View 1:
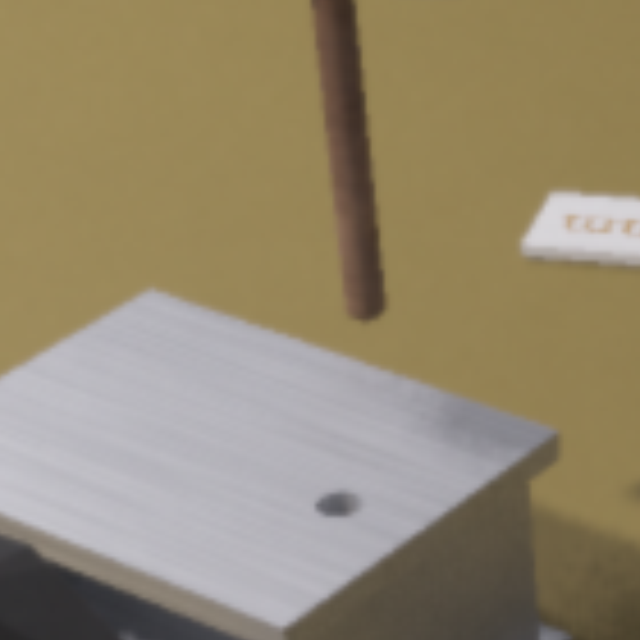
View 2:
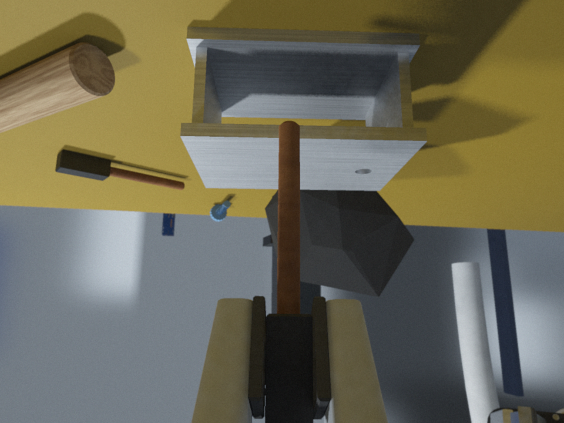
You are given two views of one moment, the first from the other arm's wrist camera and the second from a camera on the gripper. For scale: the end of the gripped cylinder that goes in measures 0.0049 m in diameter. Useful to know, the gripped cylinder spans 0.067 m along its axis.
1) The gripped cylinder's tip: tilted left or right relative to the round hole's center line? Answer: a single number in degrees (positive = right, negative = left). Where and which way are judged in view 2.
0
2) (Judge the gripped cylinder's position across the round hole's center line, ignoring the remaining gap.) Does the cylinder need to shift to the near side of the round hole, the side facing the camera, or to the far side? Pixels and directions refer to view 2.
far
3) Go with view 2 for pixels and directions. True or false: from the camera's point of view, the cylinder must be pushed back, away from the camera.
True
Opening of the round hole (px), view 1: (339, 504)
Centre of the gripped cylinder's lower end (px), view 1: (366, 314)
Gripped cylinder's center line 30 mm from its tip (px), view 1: (341, 80)
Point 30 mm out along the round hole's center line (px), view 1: (310, 256)
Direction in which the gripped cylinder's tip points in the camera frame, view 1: [0.05, 0.78, 0.62]
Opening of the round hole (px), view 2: (363, 171)
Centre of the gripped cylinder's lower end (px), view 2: (289, 123)
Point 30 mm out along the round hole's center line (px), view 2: (367, 266)
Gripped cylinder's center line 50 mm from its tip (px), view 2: (288, 346)
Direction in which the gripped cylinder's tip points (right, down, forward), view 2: [0.01, -0.97, 0.22]
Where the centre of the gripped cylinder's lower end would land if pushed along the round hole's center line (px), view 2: (289, 123)
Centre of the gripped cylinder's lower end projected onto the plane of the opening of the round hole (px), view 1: (366, 315)
